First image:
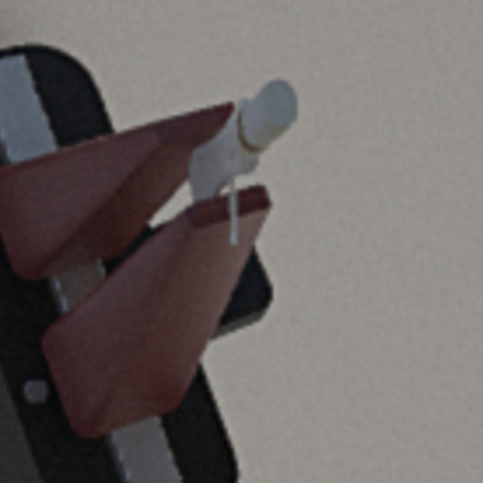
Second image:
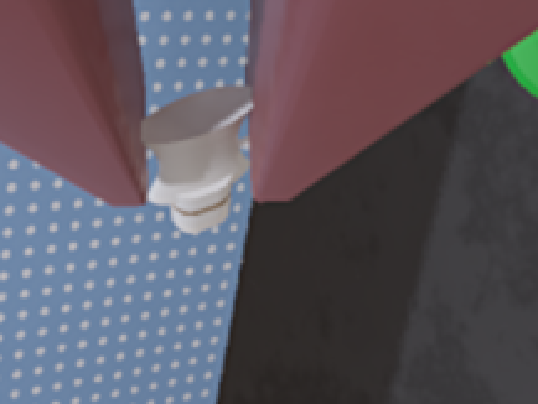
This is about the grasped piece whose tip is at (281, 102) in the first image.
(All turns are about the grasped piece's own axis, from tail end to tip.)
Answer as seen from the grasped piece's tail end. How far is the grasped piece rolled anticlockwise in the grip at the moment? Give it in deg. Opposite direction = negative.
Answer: +18

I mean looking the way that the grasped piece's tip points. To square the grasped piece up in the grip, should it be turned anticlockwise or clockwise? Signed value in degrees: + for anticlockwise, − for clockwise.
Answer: -18

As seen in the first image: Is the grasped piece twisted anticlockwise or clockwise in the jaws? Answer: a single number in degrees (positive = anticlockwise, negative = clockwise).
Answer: -18

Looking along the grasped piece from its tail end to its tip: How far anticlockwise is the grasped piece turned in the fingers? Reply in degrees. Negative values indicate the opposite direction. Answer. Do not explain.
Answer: +18
